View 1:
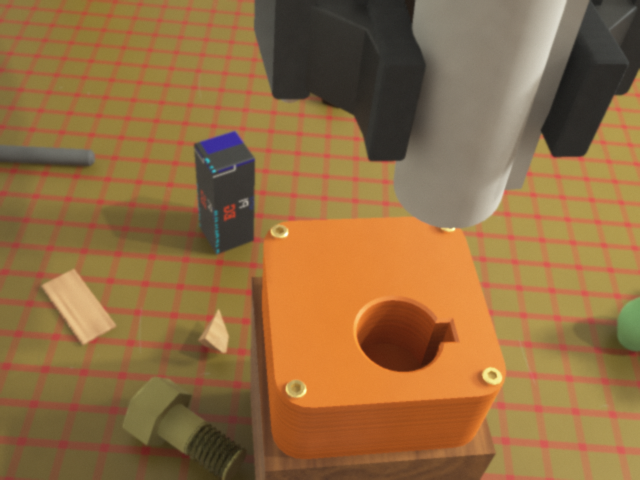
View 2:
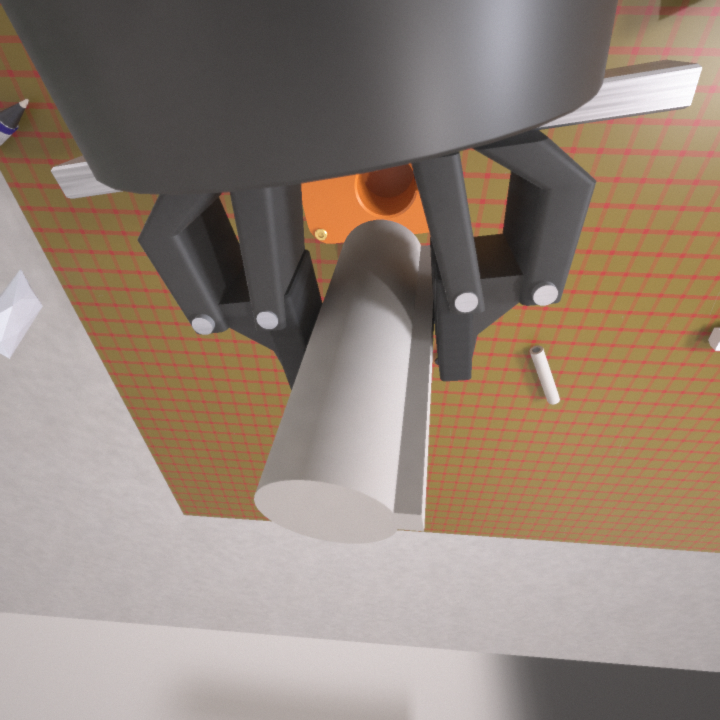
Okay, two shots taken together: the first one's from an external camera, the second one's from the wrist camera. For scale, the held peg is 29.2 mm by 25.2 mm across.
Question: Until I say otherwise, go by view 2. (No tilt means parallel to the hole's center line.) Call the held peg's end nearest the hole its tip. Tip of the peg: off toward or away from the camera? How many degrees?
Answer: Toward, 7°

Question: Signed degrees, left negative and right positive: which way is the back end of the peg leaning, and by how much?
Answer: -4°

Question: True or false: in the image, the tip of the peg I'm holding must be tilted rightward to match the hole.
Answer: False

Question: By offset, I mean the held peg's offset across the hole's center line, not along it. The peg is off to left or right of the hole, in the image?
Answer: Right

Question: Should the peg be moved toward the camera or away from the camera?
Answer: toward the camera
